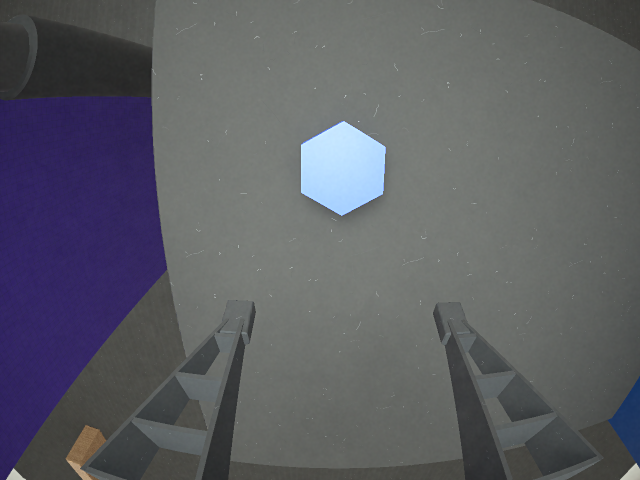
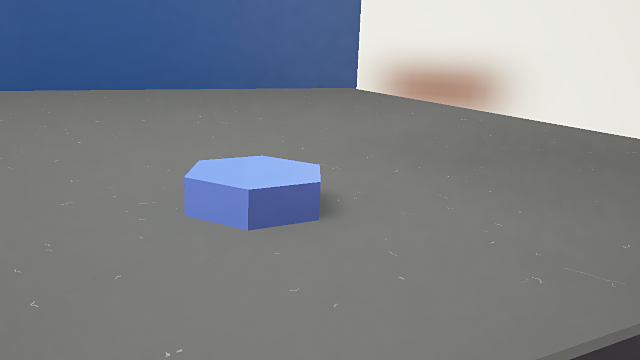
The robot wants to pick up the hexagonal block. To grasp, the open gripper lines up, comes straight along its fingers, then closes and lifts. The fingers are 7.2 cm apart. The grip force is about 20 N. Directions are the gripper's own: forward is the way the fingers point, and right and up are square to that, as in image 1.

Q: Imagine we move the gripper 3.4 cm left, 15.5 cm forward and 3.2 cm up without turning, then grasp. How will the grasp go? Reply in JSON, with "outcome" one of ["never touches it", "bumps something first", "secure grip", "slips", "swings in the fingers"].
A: {"outcome": "bumps something first"}
